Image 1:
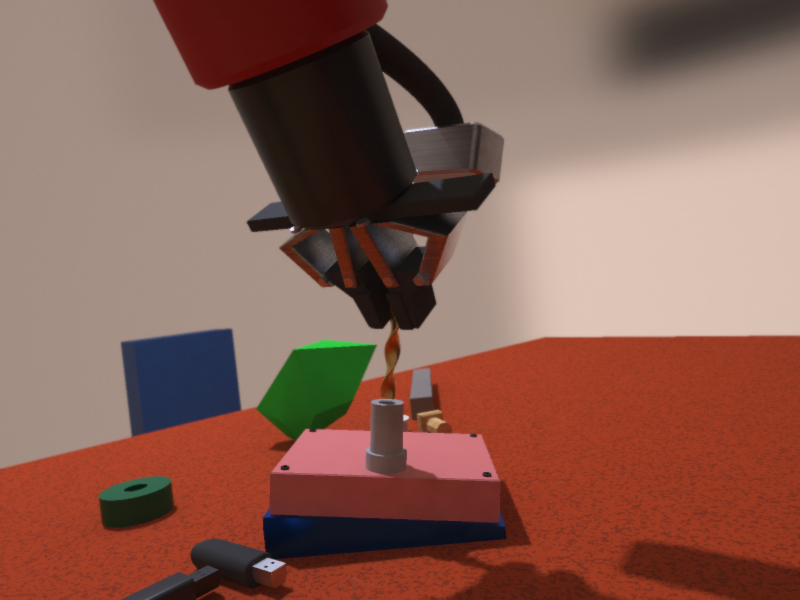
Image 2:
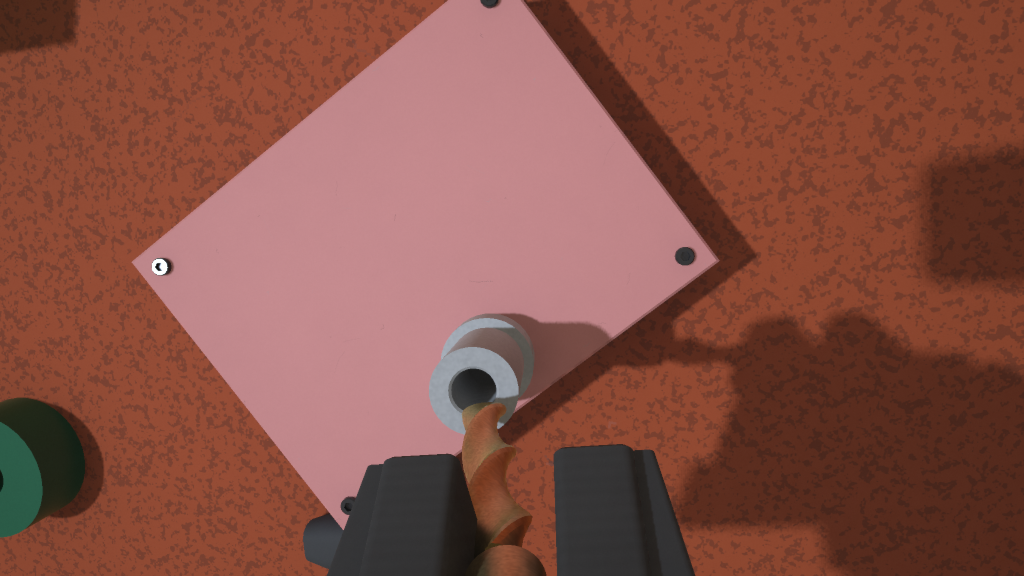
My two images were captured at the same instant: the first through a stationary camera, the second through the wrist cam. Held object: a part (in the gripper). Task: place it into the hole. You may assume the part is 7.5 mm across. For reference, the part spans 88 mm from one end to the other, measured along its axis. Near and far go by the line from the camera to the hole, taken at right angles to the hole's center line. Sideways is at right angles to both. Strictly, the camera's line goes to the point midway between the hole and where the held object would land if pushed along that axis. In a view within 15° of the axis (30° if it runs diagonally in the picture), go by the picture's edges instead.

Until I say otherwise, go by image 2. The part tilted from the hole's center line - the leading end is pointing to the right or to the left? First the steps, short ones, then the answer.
Leading end at x=484, y=412
30 mm back along its center line: x=493, y=490
If it were straight, that would be at x=457, y=482
The difference has a component of 36.0 px to the right
At about 8.41 px/mm, that's 36.0 / 8.41 = 4.3 mm
Its rear end leans asin(4.3 / 30) = 8° that way, so its leading end points to the left
=> Left

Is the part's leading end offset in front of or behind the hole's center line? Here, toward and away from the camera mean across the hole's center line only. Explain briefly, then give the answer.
Image 2: leading end at x=484, y=412, hole at x=473, y=391
Image 1: leading end at x=387, y=397, hole at x=387, y=402
Let g be the gap along the axis, d the offset away from image 2's camera, and s the offset to the right in image 2
s ≈ 3.0 mm
In image 2 it looks 2.2 mm out along the axis: 0.27 g + 0.96 d - 0.05 s = 2.2
In image 1 it looks 2.3 mm out along the axis: 0.98 g - 0.09 d - 0.18 s = 2.3
Solving: g = 3.0 mm, d = 1.6 mm
=> Behind
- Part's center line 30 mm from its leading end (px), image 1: x=394, y=334
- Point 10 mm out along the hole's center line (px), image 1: x=387, y=381
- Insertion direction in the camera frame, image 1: [-0.02, 1.00, 0.03]
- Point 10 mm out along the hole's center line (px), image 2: x=465, y=407
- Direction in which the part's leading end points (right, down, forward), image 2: [-0.09, -0.11, 0.99]
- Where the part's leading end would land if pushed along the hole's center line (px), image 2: x=486, y=407
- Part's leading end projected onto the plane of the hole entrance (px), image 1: x=387, y=403
